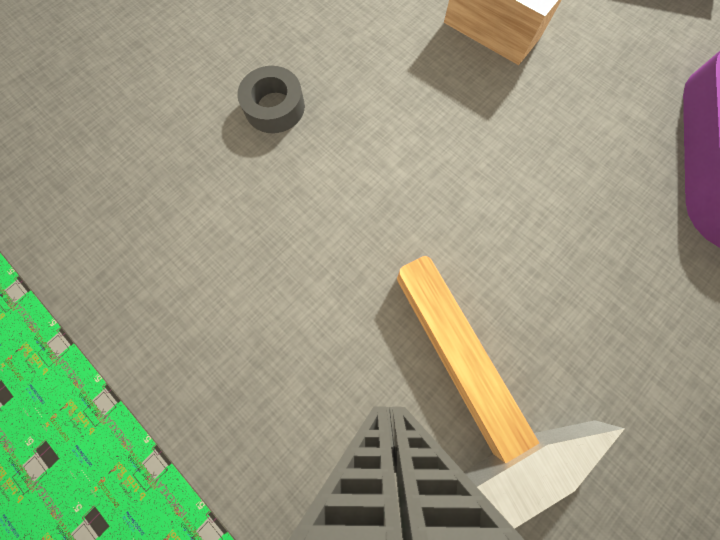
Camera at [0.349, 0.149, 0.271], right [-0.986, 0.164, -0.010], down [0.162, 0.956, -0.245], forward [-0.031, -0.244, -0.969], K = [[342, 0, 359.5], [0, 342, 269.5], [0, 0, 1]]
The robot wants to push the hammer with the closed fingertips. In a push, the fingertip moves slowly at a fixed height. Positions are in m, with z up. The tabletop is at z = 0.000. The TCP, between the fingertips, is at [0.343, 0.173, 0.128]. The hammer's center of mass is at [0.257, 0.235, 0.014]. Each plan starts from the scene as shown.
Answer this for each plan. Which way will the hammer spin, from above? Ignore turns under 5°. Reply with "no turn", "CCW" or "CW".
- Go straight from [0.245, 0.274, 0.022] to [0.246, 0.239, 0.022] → CCW
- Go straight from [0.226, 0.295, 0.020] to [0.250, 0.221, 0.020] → CCW
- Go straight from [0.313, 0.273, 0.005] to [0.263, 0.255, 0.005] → CCW
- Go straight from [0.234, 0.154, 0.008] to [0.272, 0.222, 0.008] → CCW
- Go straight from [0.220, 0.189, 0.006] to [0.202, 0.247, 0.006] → CW
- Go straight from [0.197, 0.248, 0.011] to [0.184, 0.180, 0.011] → CCW
